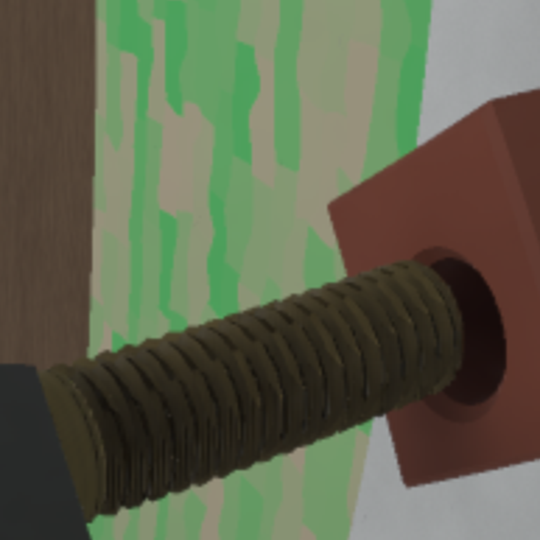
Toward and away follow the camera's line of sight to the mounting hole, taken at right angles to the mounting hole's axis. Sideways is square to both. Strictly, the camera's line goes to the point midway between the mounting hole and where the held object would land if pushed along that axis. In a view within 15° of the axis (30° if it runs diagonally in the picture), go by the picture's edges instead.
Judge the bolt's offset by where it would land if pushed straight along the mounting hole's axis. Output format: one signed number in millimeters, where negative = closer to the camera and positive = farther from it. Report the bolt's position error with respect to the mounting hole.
2.5
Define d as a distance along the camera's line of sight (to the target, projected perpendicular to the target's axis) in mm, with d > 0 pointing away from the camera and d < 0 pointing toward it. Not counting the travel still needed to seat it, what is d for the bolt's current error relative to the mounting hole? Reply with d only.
2.5
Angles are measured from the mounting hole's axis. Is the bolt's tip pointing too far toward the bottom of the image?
No
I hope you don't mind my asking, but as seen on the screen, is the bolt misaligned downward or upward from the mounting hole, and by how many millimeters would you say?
Upward, 2.6 mm
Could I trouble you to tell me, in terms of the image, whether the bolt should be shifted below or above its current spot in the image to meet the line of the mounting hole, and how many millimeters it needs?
Below, 2.6 mm
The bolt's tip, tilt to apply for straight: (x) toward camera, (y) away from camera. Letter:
x
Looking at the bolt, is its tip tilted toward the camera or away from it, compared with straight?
away
